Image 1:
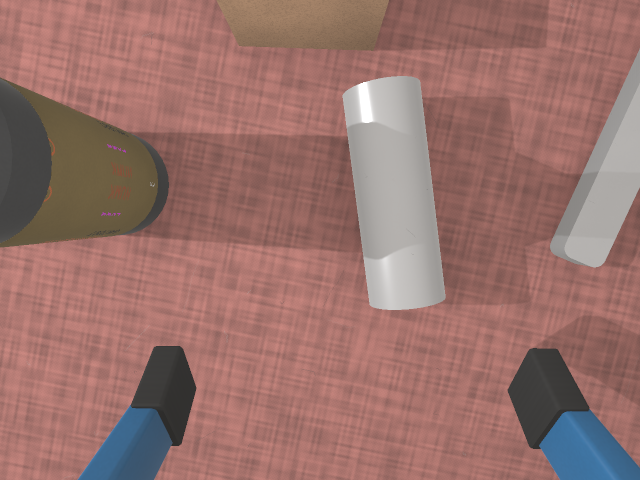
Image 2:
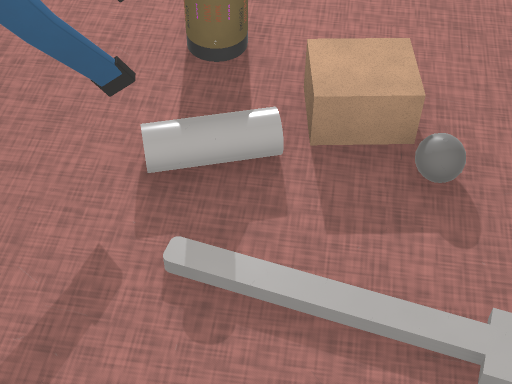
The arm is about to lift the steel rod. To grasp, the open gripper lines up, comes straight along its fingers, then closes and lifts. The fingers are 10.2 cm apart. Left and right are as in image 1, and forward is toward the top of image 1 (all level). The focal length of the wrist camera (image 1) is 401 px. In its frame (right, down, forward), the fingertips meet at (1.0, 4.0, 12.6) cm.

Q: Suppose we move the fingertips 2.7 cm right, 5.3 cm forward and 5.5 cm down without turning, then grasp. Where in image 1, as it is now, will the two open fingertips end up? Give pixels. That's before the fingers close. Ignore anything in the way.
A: (290, 202) and (521, 203)

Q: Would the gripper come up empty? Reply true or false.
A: true

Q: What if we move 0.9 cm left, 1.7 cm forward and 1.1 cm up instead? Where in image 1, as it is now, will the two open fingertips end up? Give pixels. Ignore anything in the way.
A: (146, 323) and (506, 325)

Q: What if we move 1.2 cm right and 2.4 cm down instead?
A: (243, 343) and (516, 344)
